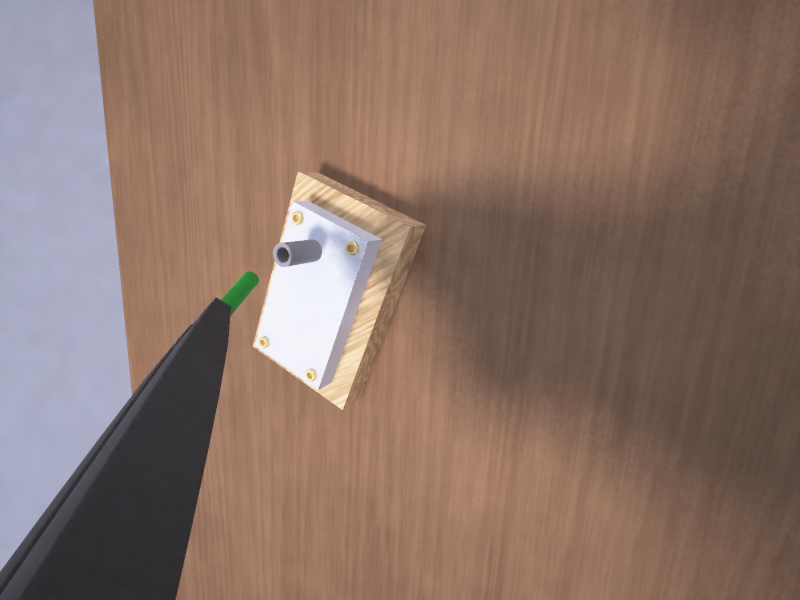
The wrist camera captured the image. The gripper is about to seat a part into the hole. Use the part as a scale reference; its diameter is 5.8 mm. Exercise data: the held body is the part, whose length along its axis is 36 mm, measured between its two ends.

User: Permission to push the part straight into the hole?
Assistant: No. Tilt the part's rear end 24° toward the top of the picture and 13° away from the viewer, pivoting on its tip. Shift the part 6 mm toward the top of the picture and 2 mm away from the viewer. Then push it straight in.
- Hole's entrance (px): (282, 255)
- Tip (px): (251, 277)
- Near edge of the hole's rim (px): (288, 254)
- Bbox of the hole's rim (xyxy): [276, 247, 288, 262]
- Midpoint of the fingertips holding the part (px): (207, 317)
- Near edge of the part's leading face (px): (258, 276)
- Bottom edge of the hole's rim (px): (283, 262)
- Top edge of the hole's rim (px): (280, 247)
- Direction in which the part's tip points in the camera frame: [0.18, -0.55, 0.82]
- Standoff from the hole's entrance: 19 mm
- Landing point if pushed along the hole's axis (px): (288, 270)
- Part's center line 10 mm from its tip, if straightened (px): (229, 282)
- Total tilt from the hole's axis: 27°
